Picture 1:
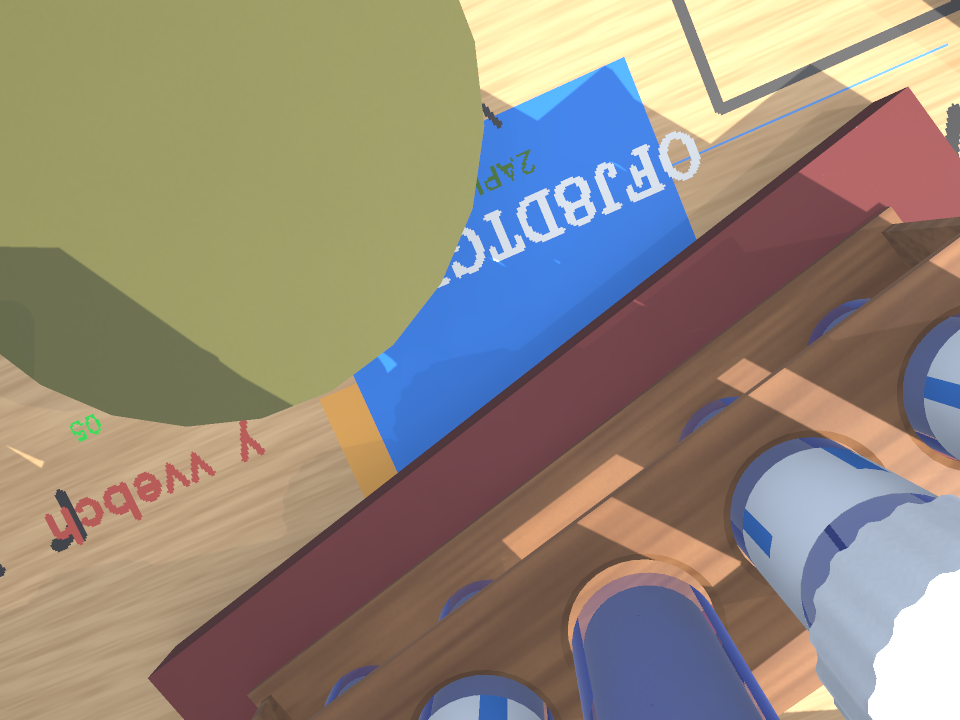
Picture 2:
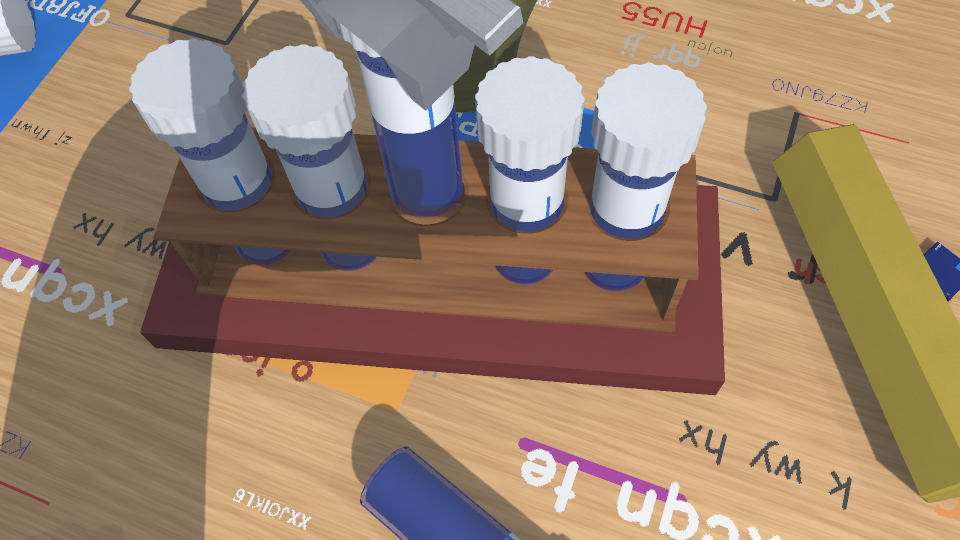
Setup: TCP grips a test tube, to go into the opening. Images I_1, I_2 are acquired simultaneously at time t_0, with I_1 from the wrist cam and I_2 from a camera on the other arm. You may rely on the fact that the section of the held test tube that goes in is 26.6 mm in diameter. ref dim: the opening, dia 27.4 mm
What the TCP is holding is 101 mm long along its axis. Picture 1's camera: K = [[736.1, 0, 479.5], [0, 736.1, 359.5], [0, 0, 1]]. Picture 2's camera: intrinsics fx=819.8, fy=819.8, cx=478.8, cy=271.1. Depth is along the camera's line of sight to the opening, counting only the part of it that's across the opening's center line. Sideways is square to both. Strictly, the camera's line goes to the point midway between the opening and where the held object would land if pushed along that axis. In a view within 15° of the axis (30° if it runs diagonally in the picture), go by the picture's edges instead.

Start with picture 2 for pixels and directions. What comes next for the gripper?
It's lined up and straight, so slide it straight in.
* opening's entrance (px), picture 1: (643,633)
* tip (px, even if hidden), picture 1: (646,641)
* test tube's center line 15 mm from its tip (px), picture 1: (663,688)
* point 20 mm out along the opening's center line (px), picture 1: (667,696)
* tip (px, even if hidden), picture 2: (426,188)
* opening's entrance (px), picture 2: (427,191)
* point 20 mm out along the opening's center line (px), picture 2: (422,159)
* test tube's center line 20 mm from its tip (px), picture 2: (421,155)
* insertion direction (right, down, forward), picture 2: [0.04, 0.47, 0.88]
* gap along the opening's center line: 2.4 mm
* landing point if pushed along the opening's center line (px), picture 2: (427,191)
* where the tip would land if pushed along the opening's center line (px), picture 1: (643,634)
